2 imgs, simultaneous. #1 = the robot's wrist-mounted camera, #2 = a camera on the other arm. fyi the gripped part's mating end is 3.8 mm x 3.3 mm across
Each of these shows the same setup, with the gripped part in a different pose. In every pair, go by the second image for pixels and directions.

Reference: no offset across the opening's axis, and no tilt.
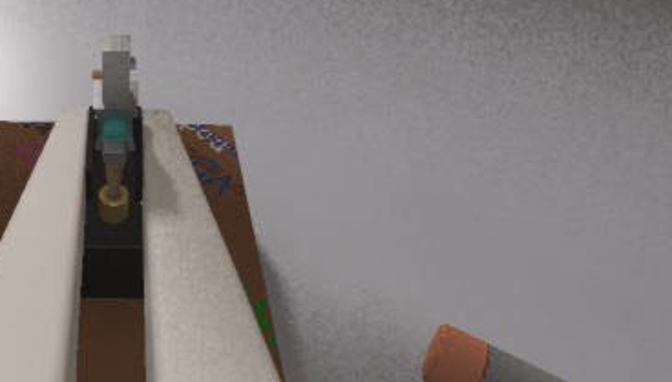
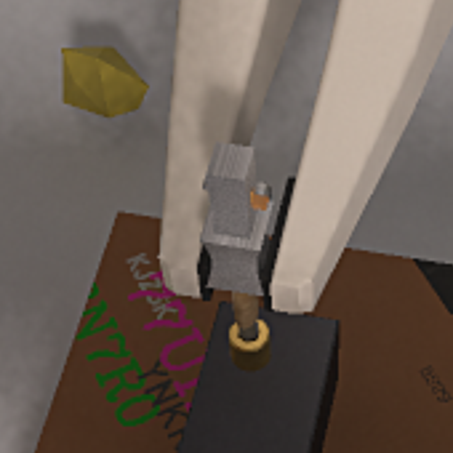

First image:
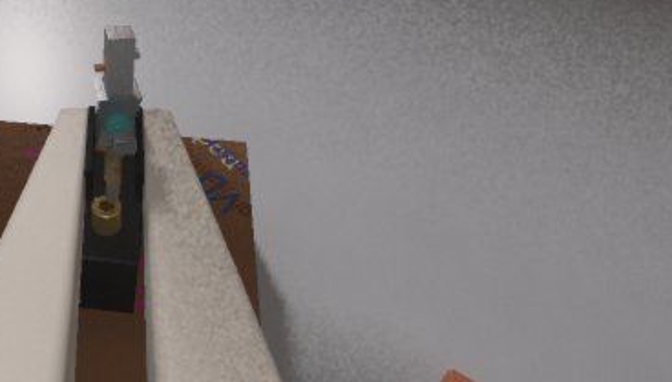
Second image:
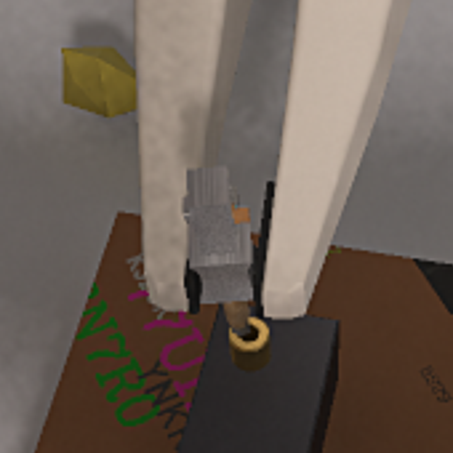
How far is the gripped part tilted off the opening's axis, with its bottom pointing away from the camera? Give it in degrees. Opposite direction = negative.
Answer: +7
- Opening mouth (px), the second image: (248, 333)

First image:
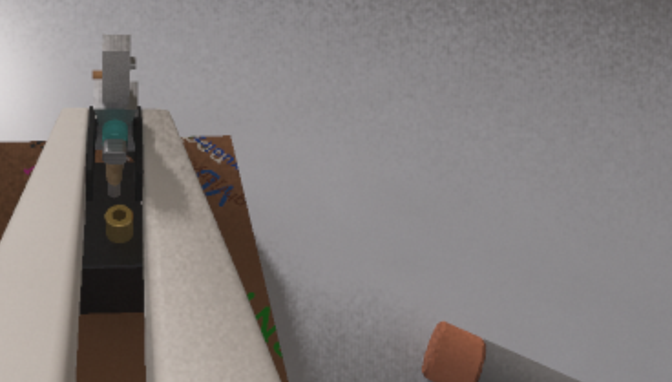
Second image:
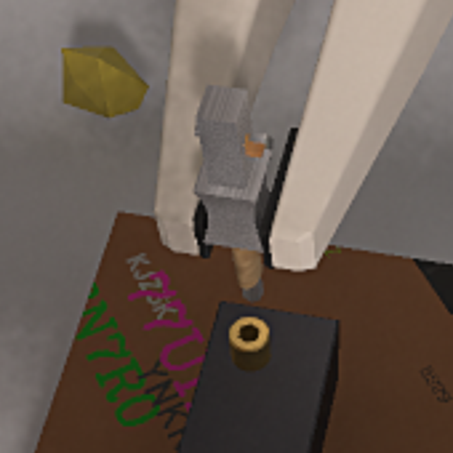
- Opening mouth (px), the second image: (248, 333)

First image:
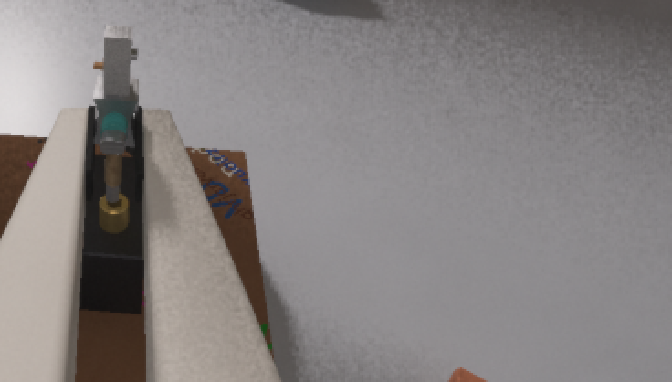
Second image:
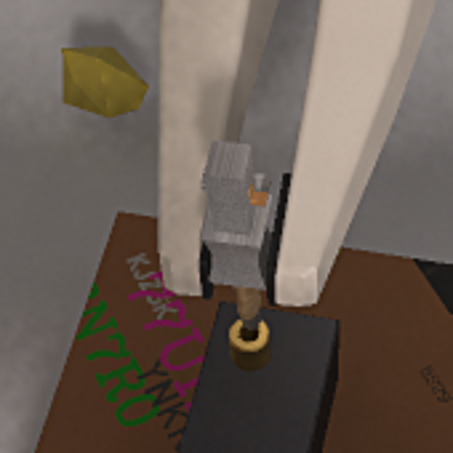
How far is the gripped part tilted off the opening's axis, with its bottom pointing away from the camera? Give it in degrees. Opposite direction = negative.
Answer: +3
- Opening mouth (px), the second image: (248, 333)

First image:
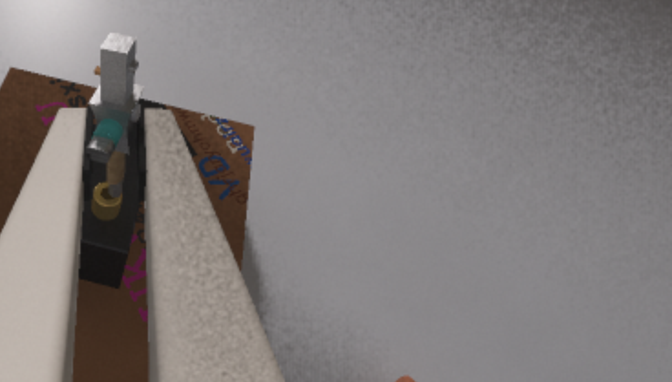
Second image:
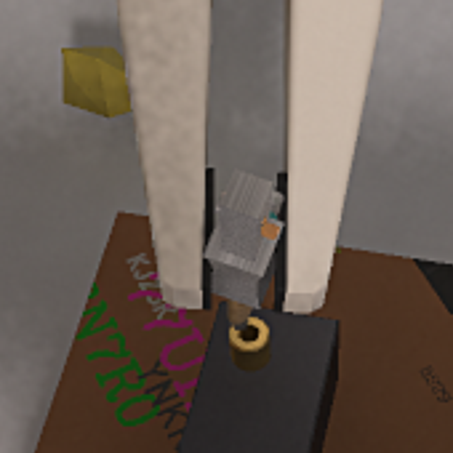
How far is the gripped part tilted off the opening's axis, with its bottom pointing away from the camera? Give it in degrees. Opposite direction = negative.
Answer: +11
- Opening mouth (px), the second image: (248, 333)
